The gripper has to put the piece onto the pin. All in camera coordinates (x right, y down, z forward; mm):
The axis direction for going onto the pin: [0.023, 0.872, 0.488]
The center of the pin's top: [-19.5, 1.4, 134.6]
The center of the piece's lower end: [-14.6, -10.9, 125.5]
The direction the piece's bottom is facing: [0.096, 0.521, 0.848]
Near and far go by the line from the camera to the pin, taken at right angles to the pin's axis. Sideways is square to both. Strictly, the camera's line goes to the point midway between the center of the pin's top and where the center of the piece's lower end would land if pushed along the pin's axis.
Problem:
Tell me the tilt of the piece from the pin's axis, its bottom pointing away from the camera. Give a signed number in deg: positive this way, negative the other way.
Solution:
+28

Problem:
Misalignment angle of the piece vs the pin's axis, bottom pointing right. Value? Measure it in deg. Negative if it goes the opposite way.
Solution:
+9

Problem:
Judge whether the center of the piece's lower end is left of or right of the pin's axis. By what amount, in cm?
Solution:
0.49 cm right

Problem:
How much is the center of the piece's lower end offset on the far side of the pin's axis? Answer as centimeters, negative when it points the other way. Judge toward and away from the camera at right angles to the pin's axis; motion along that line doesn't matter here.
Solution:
-0.27
